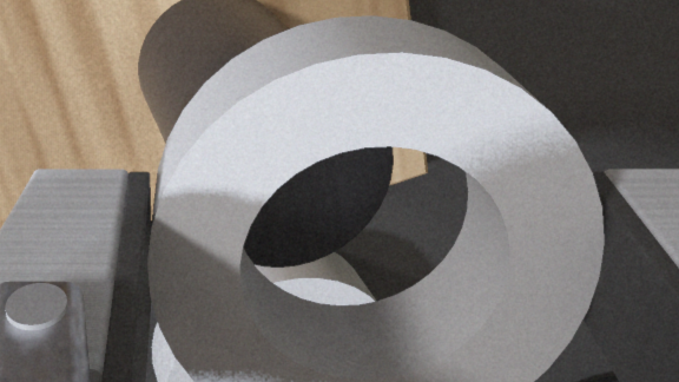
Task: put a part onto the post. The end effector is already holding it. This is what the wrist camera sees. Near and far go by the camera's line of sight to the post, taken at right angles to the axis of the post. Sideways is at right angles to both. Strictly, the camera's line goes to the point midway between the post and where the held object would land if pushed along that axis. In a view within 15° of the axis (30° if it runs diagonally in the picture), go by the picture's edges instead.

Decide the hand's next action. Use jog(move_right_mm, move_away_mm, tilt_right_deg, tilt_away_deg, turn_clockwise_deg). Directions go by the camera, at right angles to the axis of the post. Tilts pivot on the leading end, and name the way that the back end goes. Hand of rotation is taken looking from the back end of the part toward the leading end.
jog(-2.9, -3.5, 9, 10, 0)
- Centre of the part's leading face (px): (350, 206)
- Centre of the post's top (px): (297, 179)
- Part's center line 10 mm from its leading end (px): (368, 253)
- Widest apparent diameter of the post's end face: 208 px
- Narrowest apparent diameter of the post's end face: 171 px
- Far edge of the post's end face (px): (347, 243)
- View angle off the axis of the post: 35.2°
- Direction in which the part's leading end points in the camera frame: [0.00, -0.35, 0.94]
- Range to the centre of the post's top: 9.6 cm
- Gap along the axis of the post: 5 mm
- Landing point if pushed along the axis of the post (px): (332, 183)
